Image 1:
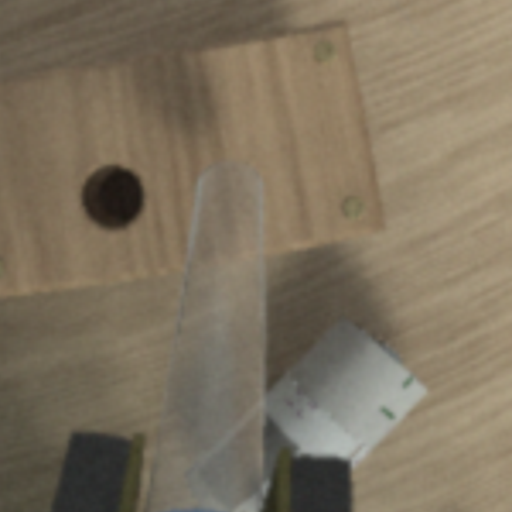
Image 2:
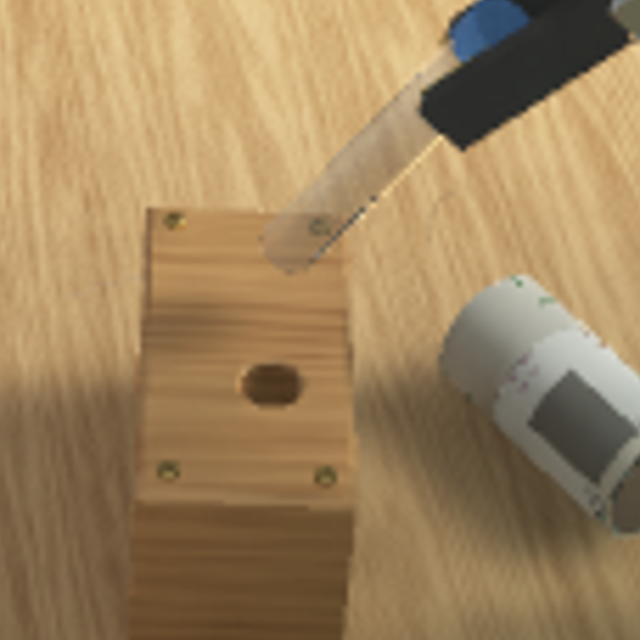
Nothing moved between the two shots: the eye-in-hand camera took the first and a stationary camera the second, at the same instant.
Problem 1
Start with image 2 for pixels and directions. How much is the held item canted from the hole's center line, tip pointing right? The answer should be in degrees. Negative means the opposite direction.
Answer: -27

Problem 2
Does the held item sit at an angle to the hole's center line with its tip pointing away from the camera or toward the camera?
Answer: Away

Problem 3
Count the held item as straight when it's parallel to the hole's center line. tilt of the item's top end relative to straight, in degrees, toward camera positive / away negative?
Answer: +9°

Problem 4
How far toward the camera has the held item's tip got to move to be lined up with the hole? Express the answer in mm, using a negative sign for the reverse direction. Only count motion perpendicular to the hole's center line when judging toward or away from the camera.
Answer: +19

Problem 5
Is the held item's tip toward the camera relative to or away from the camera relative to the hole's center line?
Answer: Away
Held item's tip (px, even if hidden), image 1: (230, 186)
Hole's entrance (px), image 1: (112, 196)
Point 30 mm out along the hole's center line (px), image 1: (94, 200)
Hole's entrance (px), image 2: (271, 383)
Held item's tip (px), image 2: (283, 252)
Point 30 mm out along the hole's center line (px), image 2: (281, 261)
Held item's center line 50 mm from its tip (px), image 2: (429, 104)
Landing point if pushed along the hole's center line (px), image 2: (279, 307)
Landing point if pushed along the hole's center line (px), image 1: (224, 186)
